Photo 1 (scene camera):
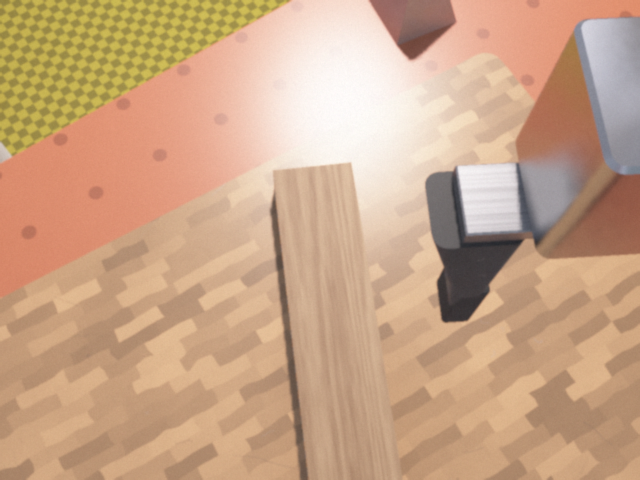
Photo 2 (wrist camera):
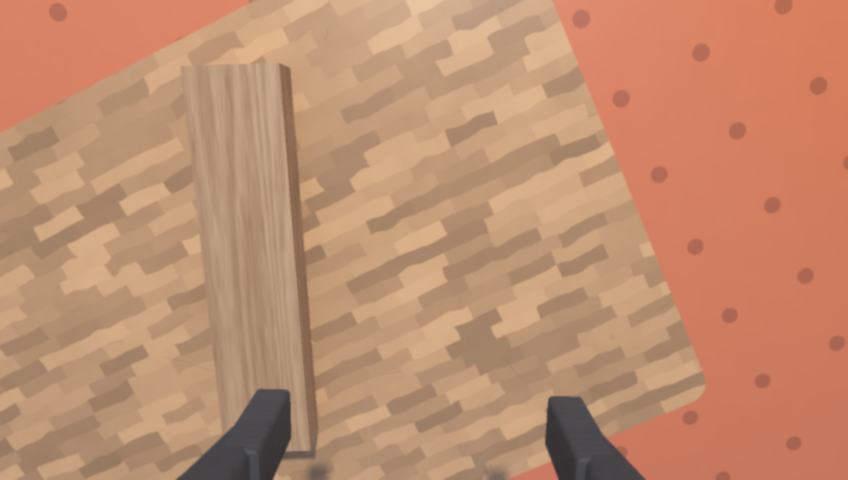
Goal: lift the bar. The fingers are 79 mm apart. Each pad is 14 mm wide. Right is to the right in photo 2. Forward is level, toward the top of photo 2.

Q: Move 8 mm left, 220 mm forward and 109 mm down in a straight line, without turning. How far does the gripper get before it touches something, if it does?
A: All the way
